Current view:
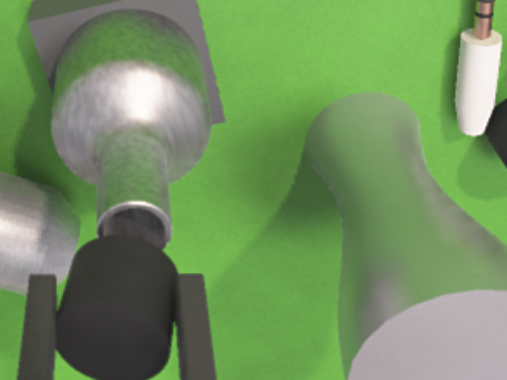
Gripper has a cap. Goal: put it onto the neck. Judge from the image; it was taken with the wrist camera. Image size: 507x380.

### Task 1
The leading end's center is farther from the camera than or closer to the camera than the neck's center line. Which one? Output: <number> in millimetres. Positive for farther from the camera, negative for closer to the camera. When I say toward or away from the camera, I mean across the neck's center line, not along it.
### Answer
6

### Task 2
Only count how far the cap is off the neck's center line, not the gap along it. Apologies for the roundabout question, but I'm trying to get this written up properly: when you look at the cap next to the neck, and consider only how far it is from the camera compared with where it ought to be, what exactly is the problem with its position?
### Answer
It's too far from the camera

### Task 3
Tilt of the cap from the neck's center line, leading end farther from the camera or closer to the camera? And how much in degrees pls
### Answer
1° closer

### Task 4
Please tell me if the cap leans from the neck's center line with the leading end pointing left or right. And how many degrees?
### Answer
10° right

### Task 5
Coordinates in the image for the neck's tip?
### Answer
(134, 232)

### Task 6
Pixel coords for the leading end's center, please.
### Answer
(125, 275)

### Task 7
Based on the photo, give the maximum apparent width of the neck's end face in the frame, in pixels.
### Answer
76

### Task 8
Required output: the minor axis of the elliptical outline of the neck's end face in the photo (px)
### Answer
58

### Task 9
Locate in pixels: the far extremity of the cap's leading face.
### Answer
(126, 314)

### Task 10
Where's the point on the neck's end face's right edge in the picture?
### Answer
(172, 231)

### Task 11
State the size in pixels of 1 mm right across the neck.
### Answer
6.4

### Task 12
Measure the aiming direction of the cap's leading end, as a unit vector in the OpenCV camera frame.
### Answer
[0.17, -0.47, 0.86]

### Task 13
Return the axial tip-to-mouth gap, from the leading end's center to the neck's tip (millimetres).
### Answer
3

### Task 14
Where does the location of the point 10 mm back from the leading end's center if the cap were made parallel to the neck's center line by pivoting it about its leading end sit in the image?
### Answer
(126, 325)

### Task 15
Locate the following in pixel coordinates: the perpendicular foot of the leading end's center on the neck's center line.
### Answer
(134, 246)

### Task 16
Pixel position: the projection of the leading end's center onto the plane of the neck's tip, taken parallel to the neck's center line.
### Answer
(125, 261)
